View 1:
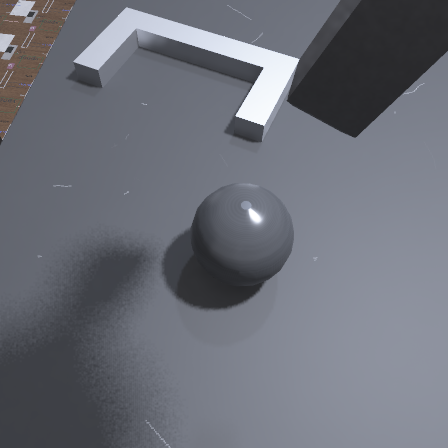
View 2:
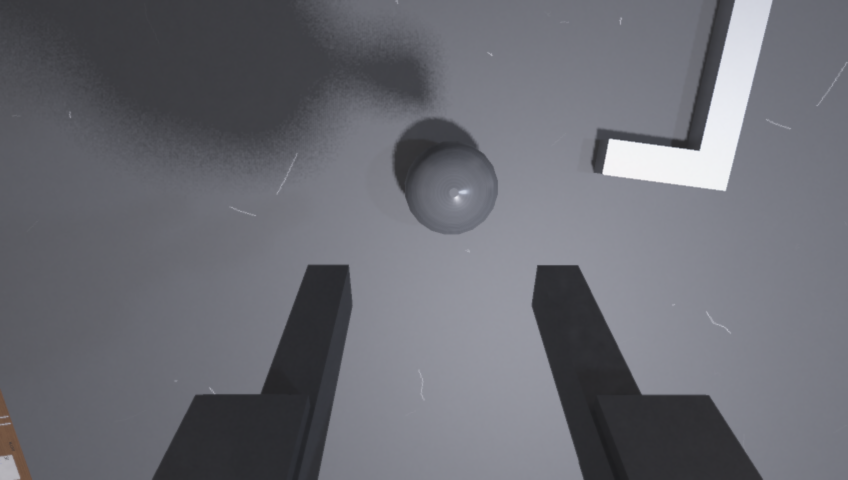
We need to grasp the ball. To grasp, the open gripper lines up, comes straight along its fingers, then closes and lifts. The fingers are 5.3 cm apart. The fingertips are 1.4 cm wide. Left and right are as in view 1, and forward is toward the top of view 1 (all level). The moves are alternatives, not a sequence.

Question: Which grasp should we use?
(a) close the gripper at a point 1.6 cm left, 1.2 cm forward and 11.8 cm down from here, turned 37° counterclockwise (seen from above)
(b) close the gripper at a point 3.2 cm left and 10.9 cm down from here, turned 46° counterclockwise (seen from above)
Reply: (a)

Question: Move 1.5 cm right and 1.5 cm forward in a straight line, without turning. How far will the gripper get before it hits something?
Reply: All the way

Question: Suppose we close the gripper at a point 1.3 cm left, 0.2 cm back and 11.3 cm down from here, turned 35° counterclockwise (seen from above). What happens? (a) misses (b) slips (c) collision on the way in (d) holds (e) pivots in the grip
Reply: c

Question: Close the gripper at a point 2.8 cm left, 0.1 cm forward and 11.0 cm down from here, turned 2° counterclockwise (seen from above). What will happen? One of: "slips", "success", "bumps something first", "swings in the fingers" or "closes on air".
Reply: bumps something first

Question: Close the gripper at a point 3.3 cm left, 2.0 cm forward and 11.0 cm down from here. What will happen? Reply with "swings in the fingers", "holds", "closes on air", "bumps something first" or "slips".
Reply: slips

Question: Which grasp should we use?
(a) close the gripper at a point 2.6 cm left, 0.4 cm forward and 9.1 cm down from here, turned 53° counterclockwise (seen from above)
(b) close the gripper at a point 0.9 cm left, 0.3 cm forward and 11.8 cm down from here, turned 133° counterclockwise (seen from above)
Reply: (b)
